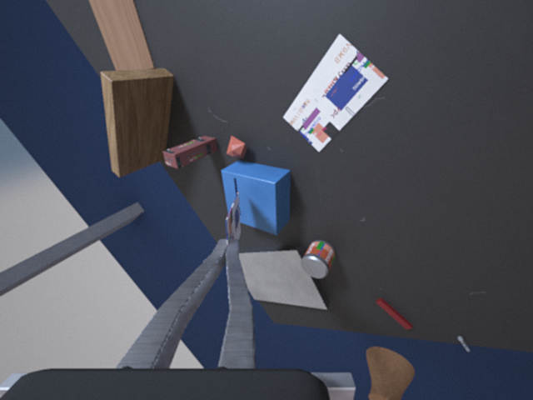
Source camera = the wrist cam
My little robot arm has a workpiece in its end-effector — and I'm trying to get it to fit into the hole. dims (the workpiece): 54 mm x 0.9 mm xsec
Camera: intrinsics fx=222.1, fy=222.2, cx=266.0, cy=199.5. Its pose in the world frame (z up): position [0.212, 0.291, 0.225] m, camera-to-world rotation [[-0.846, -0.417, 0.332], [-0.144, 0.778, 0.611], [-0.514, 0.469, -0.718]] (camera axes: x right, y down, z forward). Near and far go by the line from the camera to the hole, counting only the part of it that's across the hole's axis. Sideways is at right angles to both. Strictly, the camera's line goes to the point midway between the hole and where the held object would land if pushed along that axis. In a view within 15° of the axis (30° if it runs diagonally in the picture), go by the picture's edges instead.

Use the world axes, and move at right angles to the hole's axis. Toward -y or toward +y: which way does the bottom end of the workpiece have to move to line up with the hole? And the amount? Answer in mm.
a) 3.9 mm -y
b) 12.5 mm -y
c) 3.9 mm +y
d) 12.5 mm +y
a

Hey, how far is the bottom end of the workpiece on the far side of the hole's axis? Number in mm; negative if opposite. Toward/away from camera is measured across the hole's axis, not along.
-5.7

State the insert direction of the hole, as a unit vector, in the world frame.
[0.00, 0.00, -1.00]

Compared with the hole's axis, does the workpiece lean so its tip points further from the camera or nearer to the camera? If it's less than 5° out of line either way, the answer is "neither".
further

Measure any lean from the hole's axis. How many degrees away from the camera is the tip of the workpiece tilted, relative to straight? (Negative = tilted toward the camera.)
32.2°

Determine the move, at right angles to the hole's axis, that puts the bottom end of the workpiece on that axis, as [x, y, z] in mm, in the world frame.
[16.2, -3.9, 0.0]

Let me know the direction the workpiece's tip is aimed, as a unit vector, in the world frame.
[0.45, 0.33, -0.83]
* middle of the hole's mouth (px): (237, 198)
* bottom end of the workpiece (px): (239, 212)
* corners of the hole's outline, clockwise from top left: (233, 178), (235, 178), (240, 216), (238, 215)
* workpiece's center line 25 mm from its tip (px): (236, 220)
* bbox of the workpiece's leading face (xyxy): [238, 192, 240, 231]
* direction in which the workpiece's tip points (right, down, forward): [0.00, -0.32, 0.95]
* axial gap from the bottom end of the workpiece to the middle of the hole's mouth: 16.6 mm
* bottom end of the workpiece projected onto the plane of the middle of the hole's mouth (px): (247, 205)
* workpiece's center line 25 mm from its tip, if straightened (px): (226, 223)
